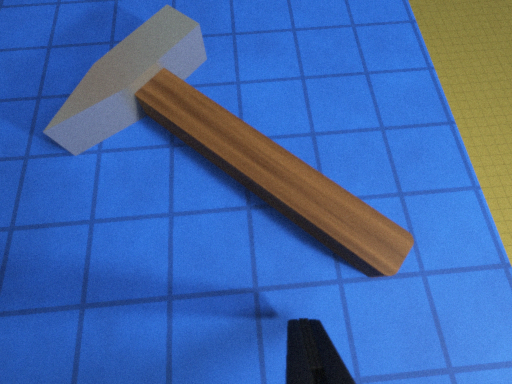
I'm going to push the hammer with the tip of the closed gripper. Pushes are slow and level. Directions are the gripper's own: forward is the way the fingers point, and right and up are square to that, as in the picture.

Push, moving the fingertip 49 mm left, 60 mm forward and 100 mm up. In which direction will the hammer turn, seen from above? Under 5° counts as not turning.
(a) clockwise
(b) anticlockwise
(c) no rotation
b

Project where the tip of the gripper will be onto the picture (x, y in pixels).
(217, 129)

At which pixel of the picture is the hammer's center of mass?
(152, 81)
